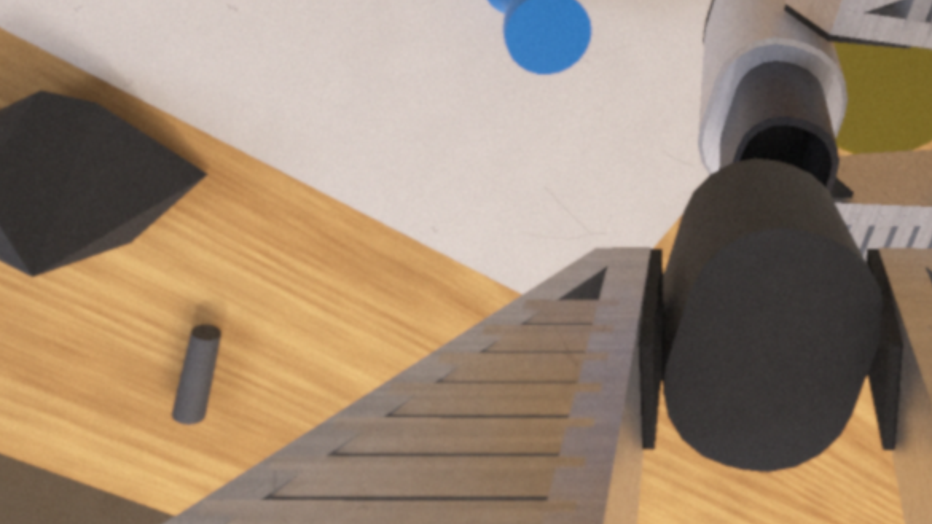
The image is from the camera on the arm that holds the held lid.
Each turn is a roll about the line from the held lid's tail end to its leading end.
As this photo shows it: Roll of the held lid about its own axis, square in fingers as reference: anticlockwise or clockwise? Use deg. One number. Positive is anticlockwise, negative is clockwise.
-17

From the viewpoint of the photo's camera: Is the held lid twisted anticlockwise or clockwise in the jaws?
clockwise

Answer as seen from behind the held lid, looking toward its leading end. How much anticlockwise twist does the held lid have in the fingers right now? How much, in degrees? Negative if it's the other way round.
-17

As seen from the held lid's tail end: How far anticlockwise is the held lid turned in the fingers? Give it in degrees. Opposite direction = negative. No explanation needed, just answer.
-17
